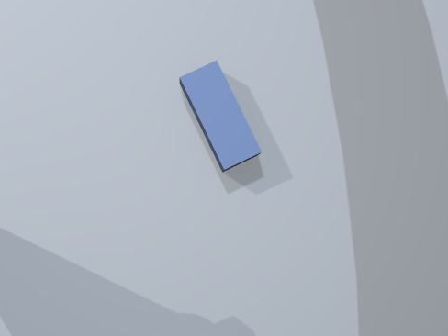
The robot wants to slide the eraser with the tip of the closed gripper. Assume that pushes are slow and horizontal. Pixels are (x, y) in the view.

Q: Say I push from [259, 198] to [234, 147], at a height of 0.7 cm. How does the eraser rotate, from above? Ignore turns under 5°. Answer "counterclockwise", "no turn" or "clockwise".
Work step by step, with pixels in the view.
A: In the view, it goes mostly up.
The center of mass is at [219, 116].
The push's line passes through the center of mass.
Pushing up, through the center of mass, slides it with almost no turn.
Answer: no turn
